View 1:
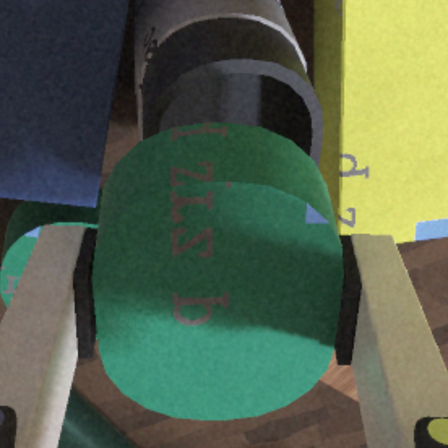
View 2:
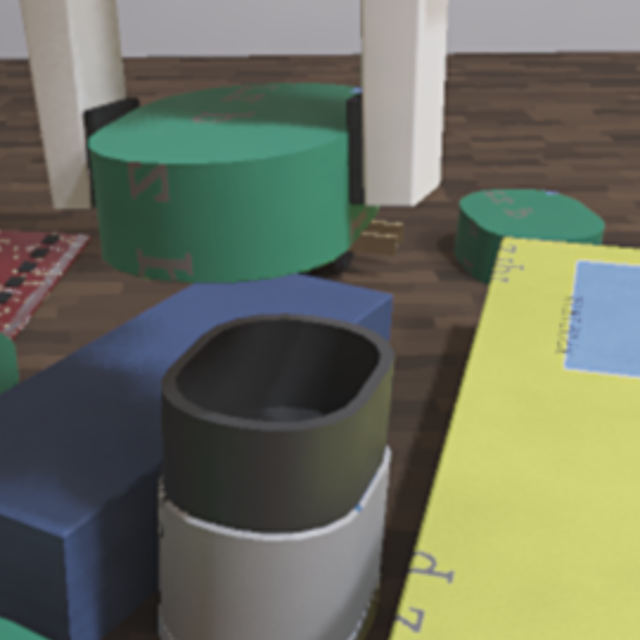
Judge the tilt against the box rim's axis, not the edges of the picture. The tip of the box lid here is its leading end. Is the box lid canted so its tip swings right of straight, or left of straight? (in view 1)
Right

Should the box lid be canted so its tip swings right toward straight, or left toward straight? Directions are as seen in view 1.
Left

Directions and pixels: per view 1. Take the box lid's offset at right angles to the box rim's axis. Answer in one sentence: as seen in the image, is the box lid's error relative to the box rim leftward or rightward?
Its error is leftward.

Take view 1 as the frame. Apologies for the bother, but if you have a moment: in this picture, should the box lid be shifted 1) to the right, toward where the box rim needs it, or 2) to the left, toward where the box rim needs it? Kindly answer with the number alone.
1

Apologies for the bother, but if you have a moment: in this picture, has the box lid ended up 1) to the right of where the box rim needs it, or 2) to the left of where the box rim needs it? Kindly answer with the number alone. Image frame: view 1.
2
